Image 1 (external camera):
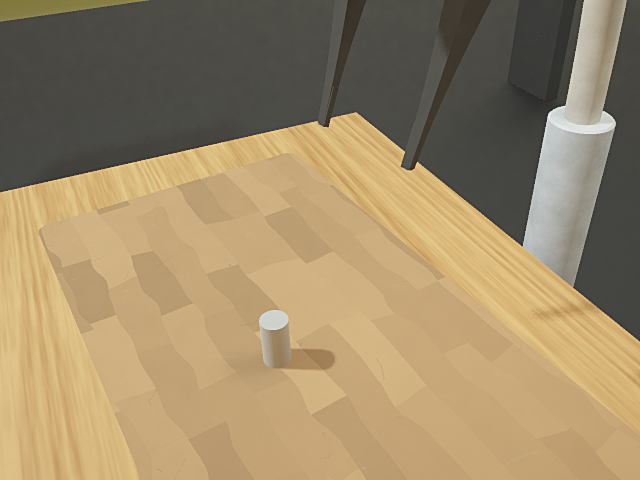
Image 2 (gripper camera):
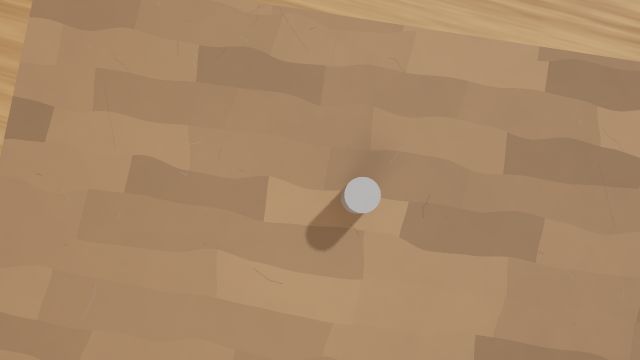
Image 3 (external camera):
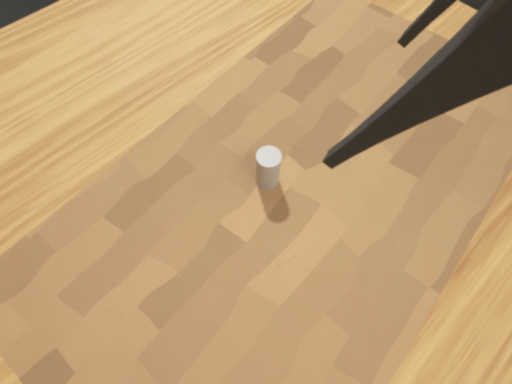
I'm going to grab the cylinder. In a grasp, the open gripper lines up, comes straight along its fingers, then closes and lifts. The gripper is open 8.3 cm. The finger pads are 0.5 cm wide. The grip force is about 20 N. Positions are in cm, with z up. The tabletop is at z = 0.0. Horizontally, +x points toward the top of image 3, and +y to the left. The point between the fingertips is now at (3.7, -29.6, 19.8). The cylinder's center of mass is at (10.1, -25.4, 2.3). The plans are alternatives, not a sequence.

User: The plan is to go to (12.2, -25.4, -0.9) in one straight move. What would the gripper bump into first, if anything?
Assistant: The table

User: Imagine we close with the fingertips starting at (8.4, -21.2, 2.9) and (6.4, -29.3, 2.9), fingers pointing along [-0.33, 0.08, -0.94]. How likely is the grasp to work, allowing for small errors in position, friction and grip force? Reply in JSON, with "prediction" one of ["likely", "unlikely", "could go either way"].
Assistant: {"prediction": "unlikely"}
